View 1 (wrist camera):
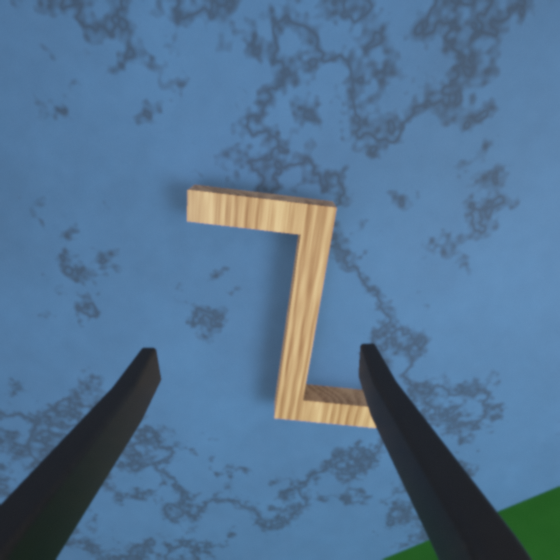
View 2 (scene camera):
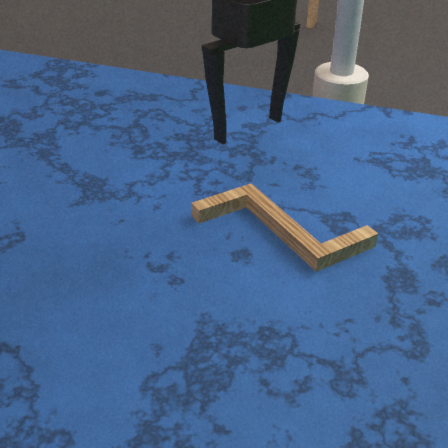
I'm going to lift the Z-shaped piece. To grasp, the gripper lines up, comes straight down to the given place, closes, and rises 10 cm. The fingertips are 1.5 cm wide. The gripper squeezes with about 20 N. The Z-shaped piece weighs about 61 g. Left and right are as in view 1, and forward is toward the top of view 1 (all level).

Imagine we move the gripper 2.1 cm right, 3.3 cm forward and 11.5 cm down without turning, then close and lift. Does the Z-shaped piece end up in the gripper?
No
